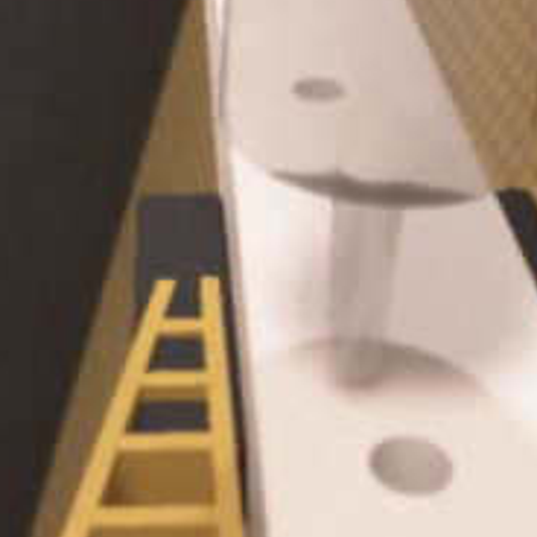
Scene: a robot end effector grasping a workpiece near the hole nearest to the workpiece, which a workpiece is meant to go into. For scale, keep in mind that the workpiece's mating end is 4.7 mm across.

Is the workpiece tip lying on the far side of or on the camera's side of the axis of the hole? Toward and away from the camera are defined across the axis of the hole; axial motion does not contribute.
Far side

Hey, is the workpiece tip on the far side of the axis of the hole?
Yes

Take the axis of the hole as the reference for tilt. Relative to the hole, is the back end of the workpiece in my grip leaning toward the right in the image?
Yes

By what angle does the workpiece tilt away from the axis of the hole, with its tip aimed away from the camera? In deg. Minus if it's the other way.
1
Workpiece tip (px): (352, 361)
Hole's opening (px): (411, 465)
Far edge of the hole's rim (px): (411, 436)
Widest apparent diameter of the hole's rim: 87 px
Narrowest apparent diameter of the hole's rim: 59 px
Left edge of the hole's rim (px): (368, 460)
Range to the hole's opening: 9.0 cm
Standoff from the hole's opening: 2.1 mm
